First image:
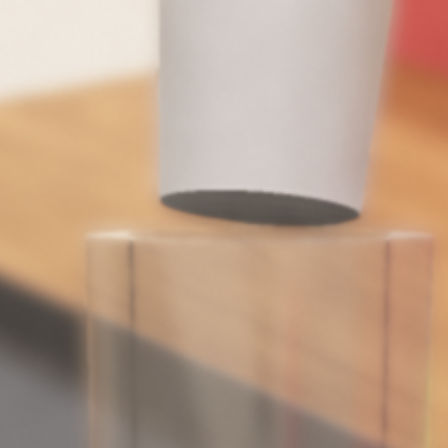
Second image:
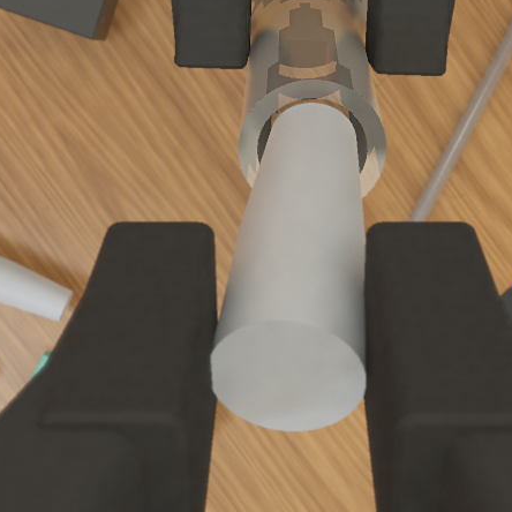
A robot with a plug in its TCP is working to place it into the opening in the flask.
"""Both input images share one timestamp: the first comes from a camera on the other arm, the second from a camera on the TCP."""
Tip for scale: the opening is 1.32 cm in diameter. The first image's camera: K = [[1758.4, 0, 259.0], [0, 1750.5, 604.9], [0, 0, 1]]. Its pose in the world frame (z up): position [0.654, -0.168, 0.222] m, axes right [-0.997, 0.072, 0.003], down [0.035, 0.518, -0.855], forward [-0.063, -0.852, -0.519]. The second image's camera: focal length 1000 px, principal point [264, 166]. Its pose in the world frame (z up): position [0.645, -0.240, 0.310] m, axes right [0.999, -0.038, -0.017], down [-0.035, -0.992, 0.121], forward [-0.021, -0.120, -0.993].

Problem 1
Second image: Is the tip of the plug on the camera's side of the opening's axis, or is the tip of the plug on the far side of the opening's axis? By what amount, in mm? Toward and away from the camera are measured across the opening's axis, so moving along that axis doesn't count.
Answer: Camera's side, 1.8 mm

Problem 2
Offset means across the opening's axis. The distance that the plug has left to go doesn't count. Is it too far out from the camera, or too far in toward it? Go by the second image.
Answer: Too far in toward the camera, 1.8 mm.

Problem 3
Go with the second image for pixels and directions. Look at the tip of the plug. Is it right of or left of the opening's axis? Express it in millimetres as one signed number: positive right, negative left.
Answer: 0.2

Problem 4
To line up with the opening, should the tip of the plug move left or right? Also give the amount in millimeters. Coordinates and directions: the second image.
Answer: Left, 0.2 mm

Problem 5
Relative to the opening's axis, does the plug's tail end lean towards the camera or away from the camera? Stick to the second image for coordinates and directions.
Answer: Away

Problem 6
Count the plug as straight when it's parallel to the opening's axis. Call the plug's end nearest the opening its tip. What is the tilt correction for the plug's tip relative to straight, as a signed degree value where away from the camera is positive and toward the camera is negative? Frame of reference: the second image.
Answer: +11.1°

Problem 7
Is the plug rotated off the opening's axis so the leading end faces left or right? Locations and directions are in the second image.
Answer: Right

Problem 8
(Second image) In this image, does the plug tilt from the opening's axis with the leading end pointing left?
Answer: No
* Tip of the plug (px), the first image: [259, 209]
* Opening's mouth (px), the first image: [259, 233]
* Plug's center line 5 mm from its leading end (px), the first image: [267, 107]
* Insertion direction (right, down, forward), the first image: [0.00, 0.97, 0.25]
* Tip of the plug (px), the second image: [313, 139]
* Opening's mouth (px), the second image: [312, 150]
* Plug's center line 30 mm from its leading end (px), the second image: [293, 318]
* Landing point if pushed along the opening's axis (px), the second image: [312, 135]
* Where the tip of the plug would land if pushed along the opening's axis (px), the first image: [259, 235]

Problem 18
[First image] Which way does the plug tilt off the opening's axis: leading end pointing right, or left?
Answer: Left

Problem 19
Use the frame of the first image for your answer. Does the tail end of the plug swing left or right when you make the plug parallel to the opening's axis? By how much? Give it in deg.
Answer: Left, 4.2°
